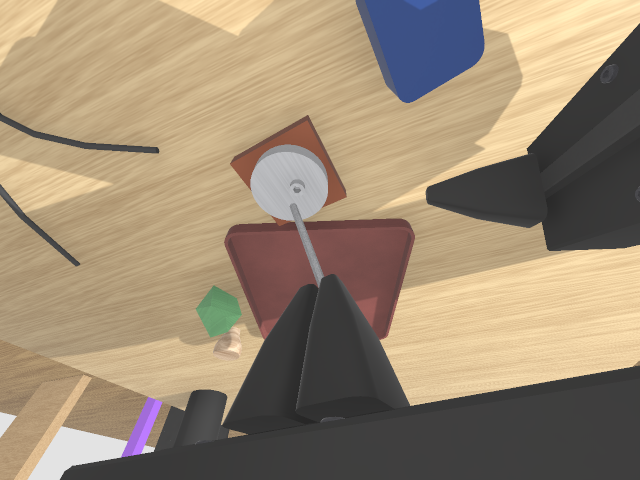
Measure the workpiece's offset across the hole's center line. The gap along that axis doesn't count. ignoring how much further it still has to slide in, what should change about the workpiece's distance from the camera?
make it closer

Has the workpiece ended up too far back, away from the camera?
Yes

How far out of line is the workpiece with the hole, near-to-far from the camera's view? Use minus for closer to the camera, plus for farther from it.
+2.4 mm

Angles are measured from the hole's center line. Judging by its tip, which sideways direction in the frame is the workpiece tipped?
Left

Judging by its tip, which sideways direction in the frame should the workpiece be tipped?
Right

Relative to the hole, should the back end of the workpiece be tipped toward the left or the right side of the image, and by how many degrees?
Toward the left side, 20 degrees

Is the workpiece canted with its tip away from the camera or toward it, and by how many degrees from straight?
Tip toward the camera, 6°

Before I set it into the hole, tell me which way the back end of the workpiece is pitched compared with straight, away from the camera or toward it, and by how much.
Away from the camera by 6°

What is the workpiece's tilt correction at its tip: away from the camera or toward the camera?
The tip needs 6° away from the camera.

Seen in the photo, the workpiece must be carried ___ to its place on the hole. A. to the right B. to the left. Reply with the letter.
A

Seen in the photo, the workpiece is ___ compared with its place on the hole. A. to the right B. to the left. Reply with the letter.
B
